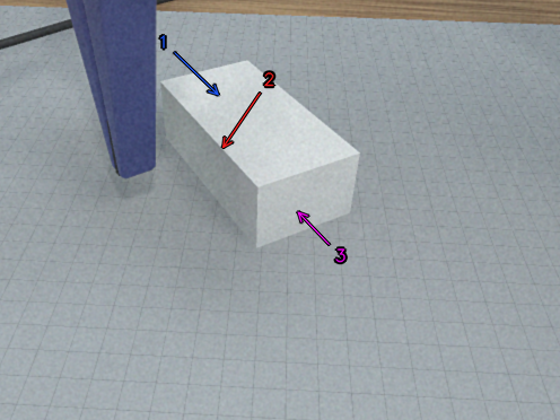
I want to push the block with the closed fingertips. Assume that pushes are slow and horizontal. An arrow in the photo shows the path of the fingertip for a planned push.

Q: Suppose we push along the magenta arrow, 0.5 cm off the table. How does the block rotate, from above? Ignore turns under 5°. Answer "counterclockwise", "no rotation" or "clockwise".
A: no rotation
